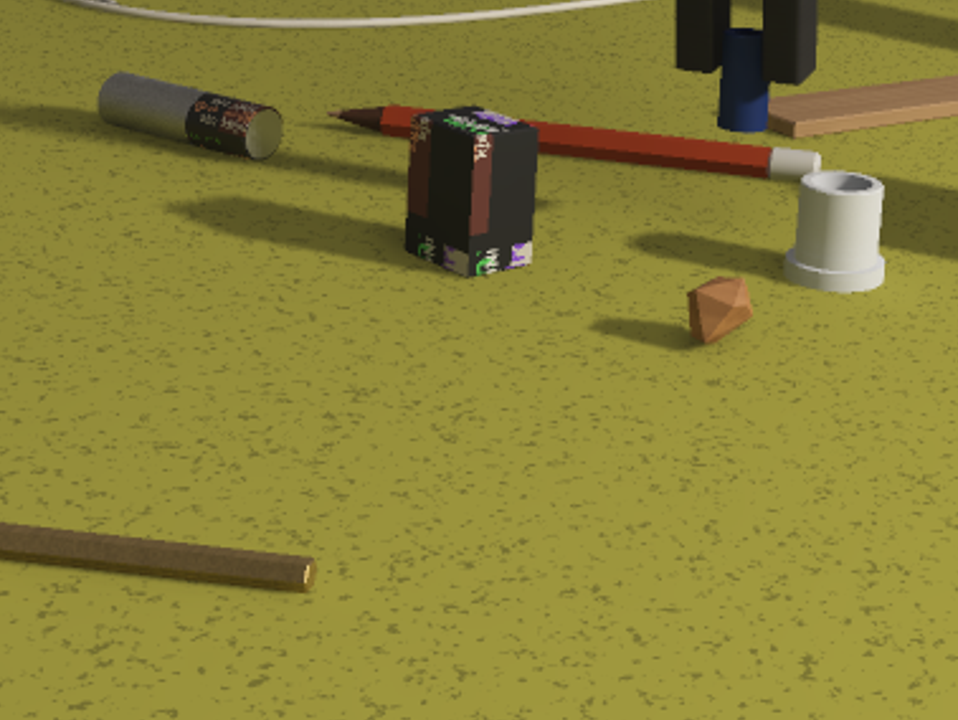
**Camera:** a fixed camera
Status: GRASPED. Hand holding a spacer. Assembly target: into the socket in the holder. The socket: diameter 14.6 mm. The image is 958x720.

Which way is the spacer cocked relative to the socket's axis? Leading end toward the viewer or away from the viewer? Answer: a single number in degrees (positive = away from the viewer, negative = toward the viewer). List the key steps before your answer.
If it were straight, the spacer would be seen about 76° from end-on
It's seen about 77° from end-on
Its back end leans 77 - 76 = 1° away from the viewer, so its leading end points toward the viewer
Answer: -1
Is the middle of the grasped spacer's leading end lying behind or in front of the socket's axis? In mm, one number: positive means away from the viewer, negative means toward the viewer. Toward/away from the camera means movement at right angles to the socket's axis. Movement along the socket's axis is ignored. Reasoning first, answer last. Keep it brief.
Leading end at (742, 126), socket at (842, 182)
Gap along the axis ≈ 6.2 mm
Pushed straight in, it lands at (740, 151)
Its miss has a component of 22.4 px away from the viewer
Scale that way ≈ 1.12 px/mm
Offset = 22.4 / 1.12 = 20.0 mm
Answer: 20.0
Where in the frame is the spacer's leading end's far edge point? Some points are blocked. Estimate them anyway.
(743, 121)
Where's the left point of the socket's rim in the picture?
(810, 179)
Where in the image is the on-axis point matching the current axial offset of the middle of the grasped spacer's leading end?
(844, 156)
